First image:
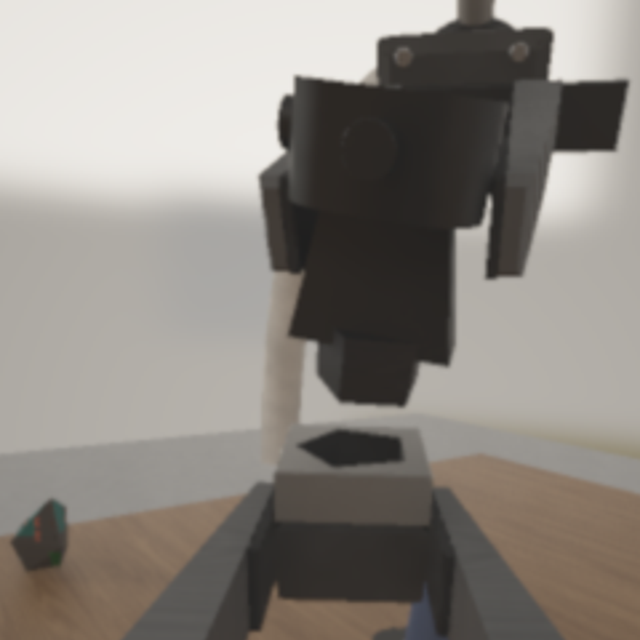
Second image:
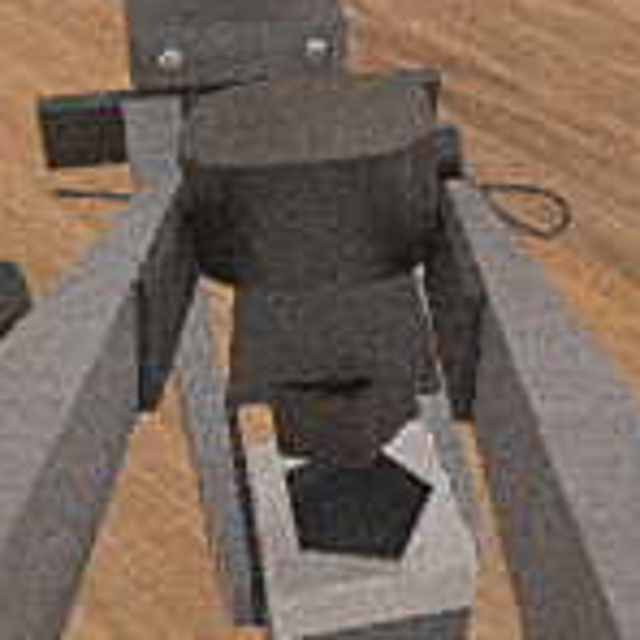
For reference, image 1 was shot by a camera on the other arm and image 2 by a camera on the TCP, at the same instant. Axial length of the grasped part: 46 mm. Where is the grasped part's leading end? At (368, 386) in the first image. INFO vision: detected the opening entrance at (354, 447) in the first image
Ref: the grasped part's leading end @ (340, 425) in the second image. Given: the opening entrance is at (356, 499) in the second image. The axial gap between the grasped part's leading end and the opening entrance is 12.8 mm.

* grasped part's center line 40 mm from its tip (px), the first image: (399, 136)
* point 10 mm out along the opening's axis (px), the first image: (356, 397)
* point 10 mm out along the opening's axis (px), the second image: (358, 451)
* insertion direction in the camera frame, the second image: [-0.02, 0.83, 0.56]
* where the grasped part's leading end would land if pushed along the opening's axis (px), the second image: (338, 486)
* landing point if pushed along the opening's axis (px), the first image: (365, 452)
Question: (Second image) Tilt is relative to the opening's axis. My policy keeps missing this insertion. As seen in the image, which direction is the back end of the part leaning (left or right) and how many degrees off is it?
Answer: Left, 6.9 degrees
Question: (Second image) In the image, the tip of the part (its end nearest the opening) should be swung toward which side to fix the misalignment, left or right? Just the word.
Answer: left
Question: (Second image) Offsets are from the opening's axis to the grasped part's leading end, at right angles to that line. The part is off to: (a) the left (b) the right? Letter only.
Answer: a
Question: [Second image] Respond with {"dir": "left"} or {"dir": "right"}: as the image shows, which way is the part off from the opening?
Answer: {"dir": "left"}
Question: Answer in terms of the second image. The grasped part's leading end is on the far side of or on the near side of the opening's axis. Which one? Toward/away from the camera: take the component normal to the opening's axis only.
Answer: far side
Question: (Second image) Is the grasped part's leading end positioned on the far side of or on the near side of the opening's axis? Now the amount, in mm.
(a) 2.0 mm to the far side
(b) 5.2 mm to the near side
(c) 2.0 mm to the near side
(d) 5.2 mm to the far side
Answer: a
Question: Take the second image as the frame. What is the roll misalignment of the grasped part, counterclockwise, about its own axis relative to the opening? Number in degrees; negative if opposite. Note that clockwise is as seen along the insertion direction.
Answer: -12.4
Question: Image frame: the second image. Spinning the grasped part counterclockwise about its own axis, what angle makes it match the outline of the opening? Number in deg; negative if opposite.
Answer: 12.4
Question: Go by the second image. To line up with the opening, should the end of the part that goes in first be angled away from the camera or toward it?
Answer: away
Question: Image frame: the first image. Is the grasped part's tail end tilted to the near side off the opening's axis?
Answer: yes
